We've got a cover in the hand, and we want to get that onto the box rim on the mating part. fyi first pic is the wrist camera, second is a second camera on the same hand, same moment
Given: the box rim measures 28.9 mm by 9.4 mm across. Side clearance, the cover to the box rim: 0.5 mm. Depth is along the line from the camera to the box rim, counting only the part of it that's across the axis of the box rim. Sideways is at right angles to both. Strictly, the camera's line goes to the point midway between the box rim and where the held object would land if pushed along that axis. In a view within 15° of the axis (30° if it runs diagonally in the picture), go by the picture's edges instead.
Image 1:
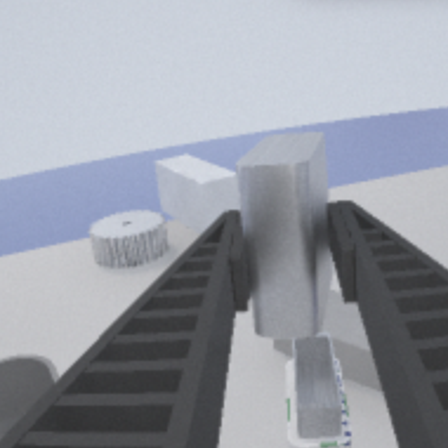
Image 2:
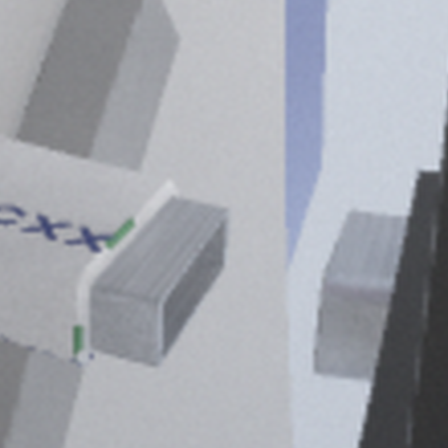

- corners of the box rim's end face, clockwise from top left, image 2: [231, 205], [227, 264], [156, 372], [158, 304]
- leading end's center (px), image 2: [333, 284]
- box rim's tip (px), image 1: [315, 367]
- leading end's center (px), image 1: [297, 300]
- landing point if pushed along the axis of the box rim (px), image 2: [201, 257]
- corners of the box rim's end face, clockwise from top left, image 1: [292, 333], [330, 331], [343, 406], [296, 410]
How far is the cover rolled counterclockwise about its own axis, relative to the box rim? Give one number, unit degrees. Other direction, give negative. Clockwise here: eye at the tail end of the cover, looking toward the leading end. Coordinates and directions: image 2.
-11
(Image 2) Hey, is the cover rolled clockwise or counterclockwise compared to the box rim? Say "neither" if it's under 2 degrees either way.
clockwise
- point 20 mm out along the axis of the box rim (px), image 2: [357, 315]
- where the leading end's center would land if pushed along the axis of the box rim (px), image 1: [301, 364]
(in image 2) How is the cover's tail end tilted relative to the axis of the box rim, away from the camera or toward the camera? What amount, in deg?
away, 2 degrees
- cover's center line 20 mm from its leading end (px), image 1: [290, 208]
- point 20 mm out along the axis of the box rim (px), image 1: [311, 287]
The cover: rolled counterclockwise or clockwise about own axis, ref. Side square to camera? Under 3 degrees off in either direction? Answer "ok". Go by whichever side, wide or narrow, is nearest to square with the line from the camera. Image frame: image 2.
counterclockwise
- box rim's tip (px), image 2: [196, 282]
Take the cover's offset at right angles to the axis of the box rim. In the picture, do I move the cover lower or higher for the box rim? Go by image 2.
Move it lower in the picture.
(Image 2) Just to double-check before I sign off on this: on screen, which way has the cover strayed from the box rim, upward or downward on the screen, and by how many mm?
Upward, 3 mm
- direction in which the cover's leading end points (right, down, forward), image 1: [0.10, 0.94, 0.32]
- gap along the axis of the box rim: 1.7 cm
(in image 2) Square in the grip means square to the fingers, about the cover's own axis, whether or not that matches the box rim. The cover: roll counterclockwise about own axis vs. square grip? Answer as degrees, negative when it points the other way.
-11
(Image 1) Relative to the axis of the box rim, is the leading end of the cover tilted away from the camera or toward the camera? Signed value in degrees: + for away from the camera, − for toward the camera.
-3
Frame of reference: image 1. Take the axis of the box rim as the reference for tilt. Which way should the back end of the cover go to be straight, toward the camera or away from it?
Toward the camera, by 3°.
